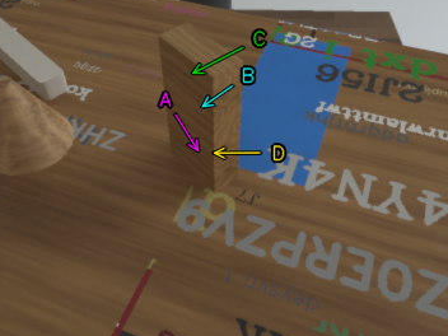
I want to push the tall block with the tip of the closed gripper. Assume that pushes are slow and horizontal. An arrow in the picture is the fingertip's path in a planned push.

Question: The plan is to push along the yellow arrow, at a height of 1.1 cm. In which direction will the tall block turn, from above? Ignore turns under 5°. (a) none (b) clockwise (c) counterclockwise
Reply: b
